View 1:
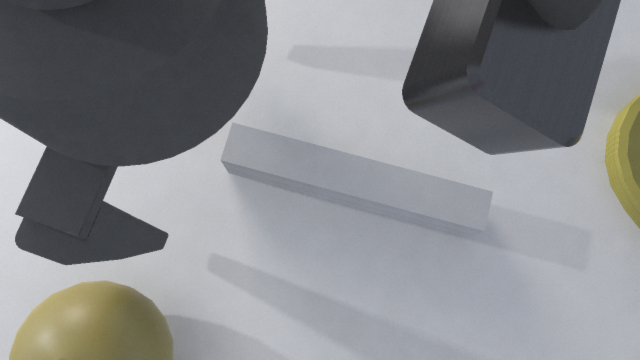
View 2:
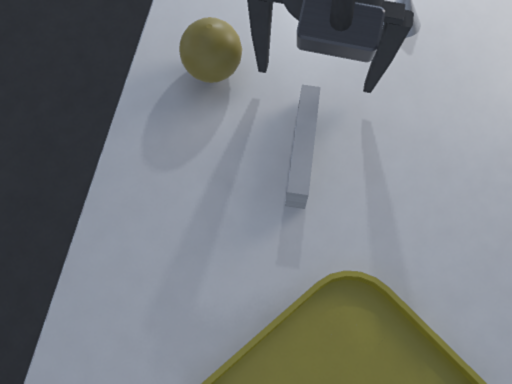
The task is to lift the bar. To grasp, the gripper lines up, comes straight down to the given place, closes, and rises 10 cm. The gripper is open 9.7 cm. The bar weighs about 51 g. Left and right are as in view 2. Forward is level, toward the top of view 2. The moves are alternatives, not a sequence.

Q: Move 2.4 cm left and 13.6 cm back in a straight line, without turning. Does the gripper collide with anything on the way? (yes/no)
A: no

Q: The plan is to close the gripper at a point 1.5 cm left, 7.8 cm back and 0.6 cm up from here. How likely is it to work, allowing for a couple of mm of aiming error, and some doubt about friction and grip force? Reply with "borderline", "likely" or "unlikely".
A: borderline

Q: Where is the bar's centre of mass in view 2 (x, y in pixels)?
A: [303, 144]

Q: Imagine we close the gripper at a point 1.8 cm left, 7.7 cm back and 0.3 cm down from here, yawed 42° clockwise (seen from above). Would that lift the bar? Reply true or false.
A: true

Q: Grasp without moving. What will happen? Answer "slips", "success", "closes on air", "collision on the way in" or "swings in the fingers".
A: closes on air

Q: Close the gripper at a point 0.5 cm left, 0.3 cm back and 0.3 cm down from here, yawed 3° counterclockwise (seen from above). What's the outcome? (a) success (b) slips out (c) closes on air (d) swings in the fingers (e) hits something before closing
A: c

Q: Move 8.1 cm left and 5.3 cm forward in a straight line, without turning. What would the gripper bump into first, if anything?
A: The ball

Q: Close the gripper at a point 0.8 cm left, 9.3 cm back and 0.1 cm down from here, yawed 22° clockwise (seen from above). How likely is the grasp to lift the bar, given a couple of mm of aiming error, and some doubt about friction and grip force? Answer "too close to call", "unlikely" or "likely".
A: likely

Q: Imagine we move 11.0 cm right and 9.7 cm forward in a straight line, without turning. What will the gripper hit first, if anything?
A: Nothing

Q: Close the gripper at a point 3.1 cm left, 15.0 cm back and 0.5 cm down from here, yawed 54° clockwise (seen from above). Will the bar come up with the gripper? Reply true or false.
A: false

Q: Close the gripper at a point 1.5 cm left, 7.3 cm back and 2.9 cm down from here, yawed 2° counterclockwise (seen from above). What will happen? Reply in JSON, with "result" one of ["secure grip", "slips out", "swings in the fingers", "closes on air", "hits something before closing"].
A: {"result": "hits something before closing"}

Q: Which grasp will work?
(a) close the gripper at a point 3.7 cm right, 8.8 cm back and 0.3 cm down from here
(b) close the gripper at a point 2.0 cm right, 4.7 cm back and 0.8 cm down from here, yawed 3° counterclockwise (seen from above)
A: (b)

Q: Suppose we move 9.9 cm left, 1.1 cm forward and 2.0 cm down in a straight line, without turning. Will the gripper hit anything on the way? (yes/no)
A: yes
